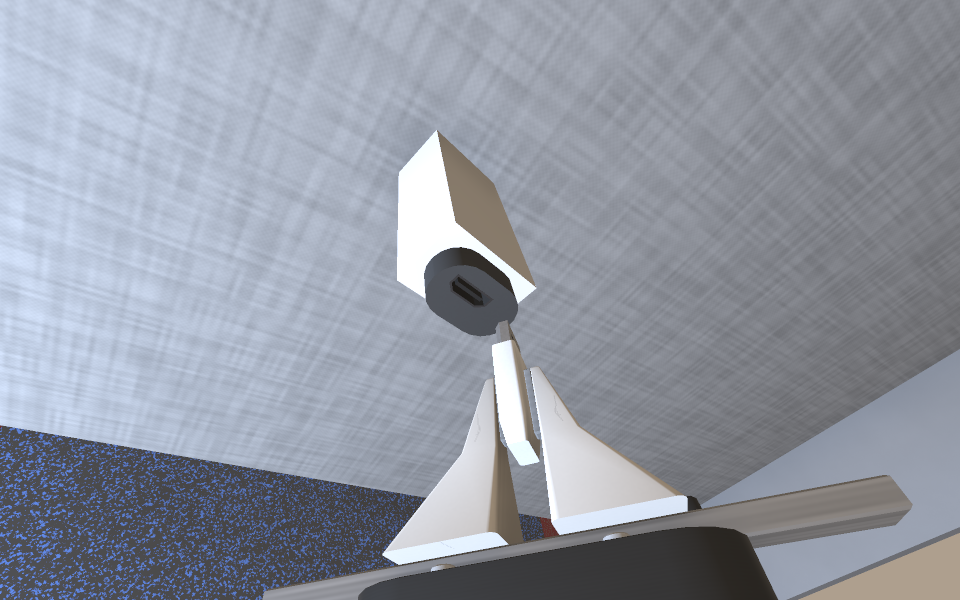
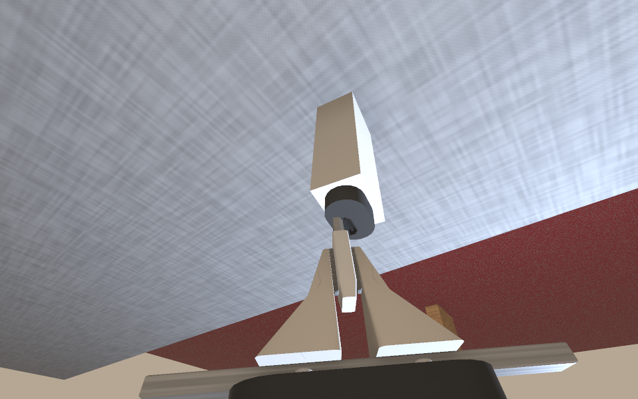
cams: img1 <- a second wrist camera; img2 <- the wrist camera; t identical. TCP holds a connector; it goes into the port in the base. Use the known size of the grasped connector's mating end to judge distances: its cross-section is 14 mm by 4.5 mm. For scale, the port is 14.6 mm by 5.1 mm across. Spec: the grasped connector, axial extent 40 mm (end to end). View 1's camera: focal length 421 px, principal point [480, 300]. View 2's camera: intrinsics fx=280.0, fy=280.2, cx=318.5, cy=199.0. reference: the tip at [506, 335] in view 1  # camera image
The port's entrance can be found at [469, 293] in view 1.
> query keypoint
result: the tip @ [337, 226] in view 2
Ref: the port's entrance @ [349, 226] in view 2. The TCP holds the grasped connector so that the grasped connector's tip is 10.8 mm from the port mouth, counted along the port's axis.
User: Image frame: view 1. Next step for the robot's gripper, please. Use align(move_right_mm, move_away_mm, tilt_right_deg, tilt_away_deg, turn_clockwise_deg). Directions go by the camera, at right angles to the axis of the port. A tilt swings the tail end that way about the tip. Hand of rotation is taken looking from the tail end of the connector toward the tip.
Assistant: align(-8.5, -11.8, 5, -3, -25)
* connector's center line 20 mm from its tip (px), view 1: [514, 387]
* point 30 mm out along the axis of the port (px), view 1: [483, 361]
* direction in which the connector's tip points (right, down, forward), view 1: [-0.06, -0.68, 0.73]
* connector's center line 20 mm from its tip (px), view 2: [342, 261]
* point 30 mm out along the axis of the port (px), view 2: [351, 275]
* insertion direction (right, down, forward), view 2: [0.04, -0.71, 0.70]
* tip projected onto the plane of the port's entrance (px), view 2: [337, 210]
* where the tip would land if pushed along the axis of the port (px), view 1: [500, 313]
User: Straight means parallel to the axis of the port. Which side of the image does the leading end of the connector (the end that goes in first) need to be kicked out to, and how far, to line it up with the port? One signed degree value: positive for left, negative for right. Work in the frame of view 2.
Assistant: -6°
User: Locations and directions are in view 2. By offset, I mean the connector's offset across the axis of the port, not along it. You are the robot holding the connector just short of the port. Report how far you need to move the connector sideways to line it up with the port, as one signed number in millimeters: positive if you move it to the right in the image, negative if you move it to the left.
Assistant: +5.9 mm
